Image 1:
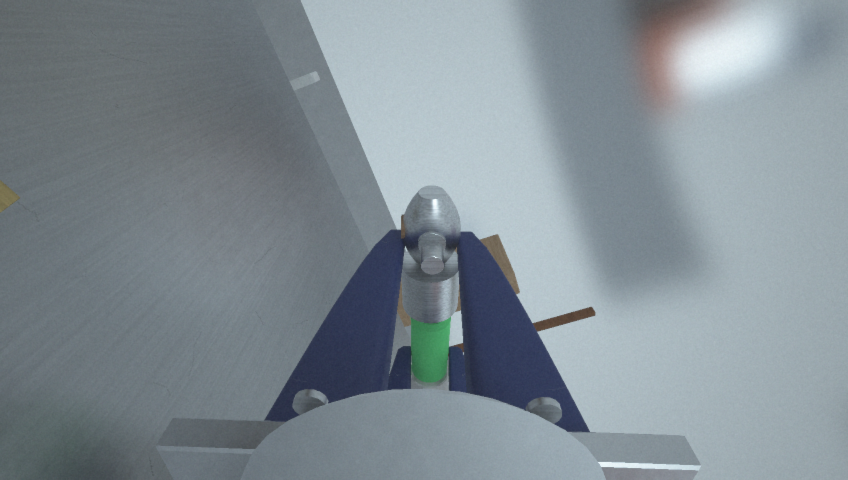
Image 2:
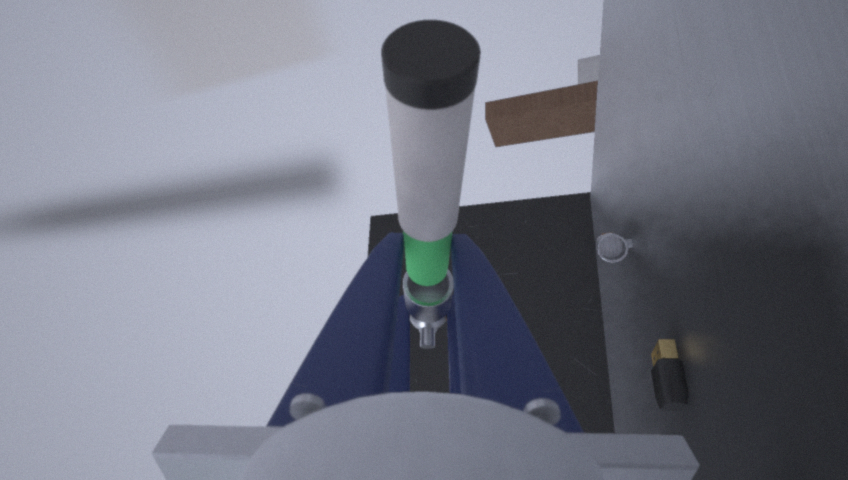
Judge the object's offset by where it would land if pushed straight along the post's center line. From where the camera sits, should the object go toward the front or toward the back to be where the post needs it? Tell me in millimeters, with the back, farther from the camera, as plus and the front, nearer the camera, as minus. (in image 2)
+2.4 mm
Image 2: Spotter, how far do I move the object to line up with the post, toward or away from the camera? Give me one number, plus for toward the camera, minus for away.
-2.4 mm
